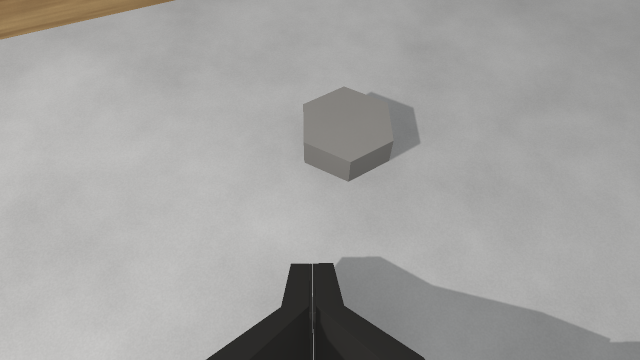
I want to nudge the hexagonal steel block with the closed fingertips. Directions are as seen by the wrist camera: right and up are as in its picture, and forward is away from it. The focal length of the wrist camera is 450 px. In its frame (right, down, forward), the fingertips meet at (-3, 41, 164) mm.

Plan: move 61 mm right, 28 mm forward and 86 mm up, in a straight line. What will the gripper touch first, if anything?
Nothing

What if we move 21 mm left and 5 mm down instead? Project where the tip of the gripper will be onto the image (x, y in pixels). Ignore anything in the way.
(253, 305)

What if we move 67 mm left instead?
(129, 291)

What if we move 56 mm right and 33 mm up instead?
(465, 202)
